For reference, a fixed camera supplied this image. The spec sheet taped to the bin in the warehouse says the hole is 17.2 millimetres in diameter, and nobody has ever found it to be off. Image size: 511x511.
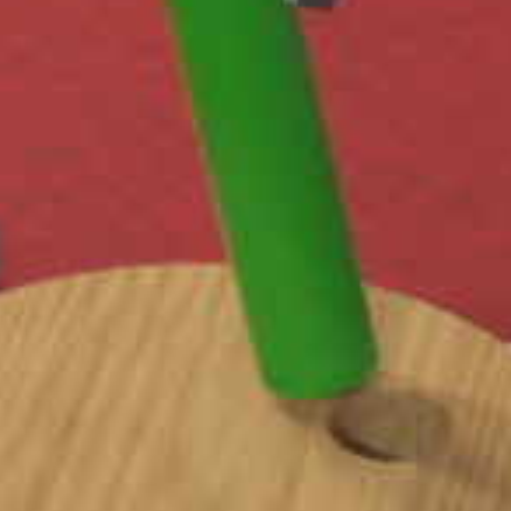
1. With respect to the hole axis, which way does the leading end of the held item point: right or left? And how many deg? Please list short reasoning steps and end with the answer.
Leading end at (319, 365)
50 mm back along its center line: (239, 42)
If it were straight, that would be at (319, 46)
The difference has a component of 79.7 px left
At about 7.73 px/mm, that's 79.7 / 7.73 = 10.3 mm
Its rear end leans asin(10.3 / 50) = 12° that way, so its leading end points right
Answer: 12° right
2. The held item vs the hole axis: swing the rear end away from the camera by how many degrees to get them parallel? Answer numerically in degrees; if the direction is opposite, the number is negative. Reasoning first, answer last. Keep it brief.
If it were straight, the held item would be seen about 56° from end-on
It's seen about 60° from end-on
Its rear end leans 60 - 56 = 4° farther from the camera, so its leading end points closer to the camera
Answer: -4
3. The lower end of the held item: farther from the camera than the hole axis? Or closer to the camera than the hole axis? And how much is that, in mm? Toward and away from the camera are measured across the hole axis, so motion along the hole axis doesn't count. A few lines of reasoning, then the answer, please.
Leading end at (319, 365), hole at (391, 425)
Gap along the axis ≈ 3.9 mm
Pushed straight in, it lands at (319, 388)
Its miss has a component of 35.8 px farther from the camera
Scale that way ≈ 4.16 px/mm
Offset = 35.8 / 4.16 = 8.6 mm
Answer: 8.6 mm farther
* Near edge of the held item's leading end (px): (317, 397)
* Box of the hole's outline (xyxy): [327, 389, 455, 461]
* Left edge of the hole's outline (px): (327, 424)
